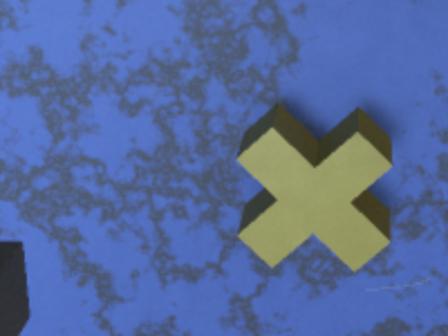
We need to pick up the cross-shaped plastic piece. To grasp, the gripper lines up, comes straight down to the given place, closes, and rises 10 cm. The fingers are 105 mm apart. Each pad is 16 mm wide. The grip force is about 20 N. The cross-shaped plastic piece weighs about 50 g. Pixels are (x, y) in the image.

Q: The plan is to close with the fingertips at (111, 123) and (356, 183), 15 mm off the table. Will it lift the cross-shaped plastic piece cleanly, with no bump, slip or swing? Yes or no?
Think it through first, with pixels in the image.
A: Way in: a finger hits the cross-shaped plastic piece at (361, 176).
Answer: No
